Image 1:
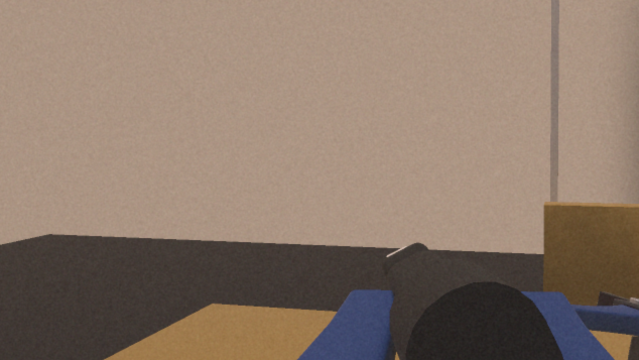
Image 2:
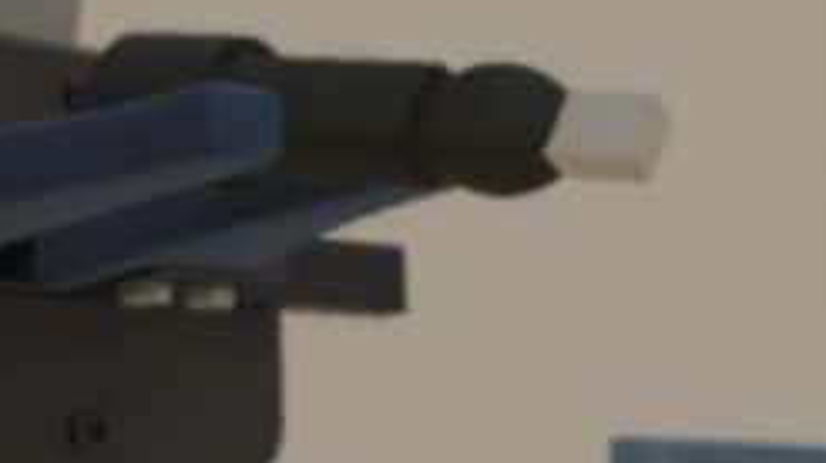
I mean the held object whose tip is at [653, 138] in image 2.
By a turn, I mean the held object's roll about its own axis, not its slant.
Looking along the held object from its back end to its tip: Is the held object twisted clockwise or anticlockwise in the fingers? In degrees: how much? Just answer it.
anticlockwise, 27°
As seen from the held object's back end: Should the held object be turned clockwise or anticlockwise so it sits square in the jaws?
clockwise
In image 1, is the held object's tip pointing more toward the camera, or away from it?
away
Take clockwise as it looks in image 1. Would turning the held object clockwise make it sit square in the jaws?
yes
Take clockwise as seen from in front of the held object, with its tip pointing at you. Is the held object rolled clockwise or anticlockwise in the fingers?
clockwise
